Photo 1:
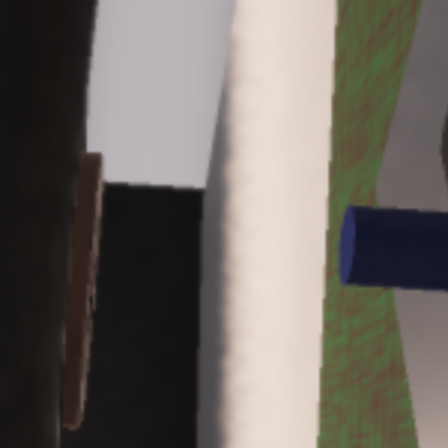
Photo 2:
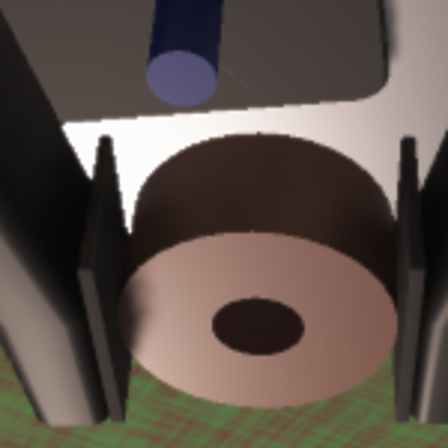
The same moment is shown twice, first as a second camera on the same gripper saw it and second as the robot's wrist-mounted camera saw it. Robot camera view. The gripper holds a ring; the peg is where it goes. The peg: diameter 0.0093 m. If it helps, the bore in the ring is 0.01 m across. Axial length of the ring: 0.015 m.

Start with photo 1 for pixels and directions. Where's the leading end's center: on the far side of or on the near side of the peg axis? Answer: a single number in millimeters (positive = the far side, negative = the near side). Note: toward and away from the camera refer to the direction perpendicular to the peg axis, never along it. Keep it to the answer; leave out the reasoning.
-9.6
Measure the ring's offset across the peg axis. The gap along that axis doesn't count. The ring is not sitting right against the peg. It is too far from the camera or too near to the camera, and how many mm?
Too near to the camera, by 9.6 mm.
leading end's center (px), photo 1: (91, 290)
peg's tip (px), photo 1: (346, 245)
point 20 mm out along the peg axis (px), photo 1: (174, 233)
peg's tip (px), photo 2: (181, 79)
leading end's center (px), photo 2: (264, 227)
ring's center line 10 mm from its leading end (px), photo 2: (260, 294)
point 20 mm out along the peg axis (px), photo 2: (170, 187)
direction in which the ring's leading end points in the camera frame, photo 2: [0.00, -0.78, 0.63]
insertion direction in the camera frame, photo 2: [-0.02, -0.78, 0.63]
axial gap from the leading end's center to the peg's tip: 29.0 mm
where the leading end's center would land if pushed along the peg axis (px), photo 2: (270, 64)
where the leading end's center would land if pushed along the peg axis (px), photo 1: (358, 309)
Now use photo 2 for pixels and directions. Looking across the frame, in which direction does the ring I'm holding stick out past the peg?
To the right.
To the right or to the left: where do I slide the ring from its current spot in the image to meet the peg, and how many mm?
To the left, 11.3 mm
